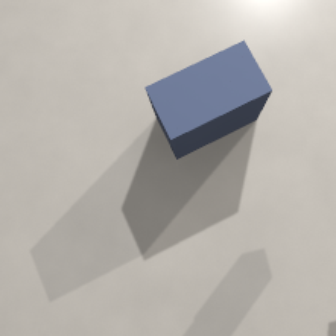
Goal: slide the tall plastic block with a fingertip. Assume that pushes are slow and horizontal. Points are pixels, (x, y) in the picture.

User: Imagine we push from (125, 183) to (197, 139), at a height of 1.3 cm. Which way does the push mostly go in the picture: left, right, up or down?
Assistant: right

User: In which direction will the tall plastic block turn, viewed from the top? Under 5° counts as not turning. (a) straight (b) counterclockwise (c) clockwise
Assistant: b
